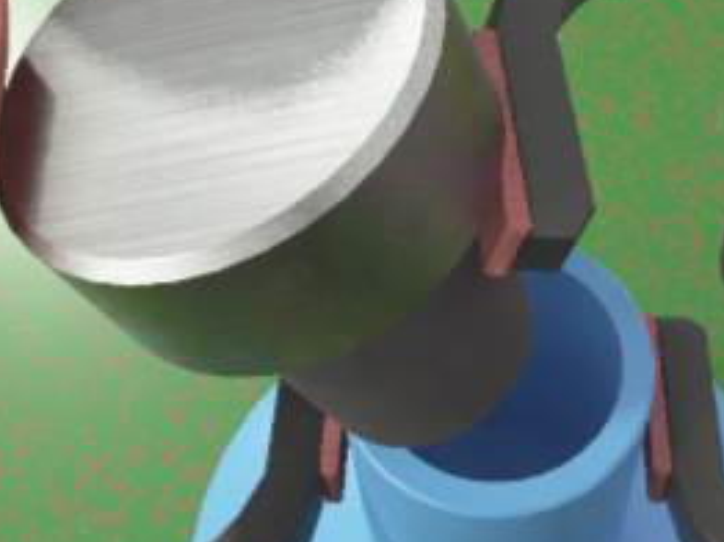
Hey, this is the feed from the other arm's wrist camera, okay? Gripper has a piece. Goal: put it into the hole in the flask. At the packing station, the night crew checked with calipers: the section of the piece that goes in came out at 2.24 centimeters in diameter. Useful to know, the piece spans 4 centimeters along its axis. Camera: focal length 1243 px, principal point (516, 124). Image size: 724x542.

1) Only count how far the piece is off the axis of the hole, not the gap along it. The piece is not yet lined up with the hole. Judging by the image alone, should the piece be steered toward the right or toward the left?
Toward the right
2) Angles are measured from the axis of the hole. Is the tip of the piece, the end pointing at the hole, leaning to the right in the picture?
Yes
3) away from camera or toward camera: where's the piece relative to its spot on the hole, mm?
away from camera, 0.7 mm
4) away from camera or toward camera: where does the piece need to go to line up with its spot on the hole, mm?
toward camera, 0.7 mm
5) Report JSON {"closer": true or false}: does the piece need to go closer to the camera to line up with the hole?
{"closer": true}
